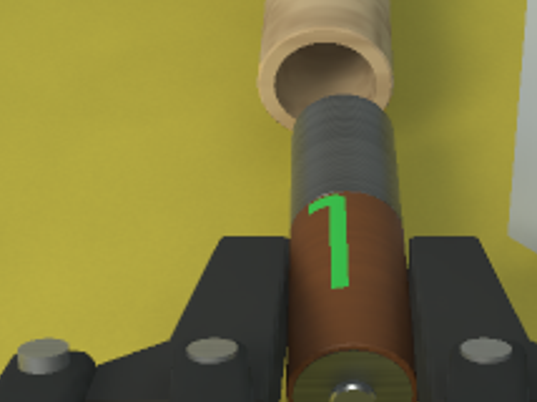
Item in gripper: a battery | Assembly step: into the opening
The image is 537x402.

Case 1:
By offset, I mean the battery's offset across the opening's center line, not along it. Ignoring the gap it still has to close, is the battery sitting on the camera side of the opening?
No
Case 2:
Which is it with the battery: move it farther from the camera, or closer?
Move it closer to the camera, 1.2 mm.
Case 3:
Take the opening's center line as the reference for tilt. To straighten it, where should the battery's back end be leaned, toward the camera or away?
It should be leaned away from the camera.
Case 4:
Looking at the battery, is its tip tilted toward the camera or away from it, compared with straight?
away
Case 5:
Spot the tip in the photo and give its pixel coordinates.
(342, 136)
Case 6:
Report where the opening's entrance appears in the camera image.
(325, 85)
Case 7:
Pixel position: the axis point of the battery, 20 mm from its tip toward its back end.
(346, 224)
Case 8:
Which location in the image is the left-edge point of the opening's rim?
(274, 84)
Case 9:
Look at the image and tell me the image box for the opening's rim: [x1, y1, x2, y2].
[274, 42, 376, 127]
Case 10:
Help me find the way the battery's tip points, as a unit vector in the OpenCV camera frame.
[-0.02, -0.51, 0.86]
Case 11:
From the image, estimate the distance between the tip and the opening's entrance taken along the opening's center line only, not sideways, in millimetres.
10.6
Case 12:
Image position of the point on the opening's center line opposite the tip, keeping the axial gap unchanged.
(324, 128)
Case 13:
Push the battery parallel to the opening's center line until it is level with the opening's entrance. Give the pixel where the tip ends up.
(343, 93)
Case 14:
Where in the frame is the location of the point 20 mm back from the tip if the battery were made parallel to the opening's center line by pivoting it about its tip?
(342, 229)
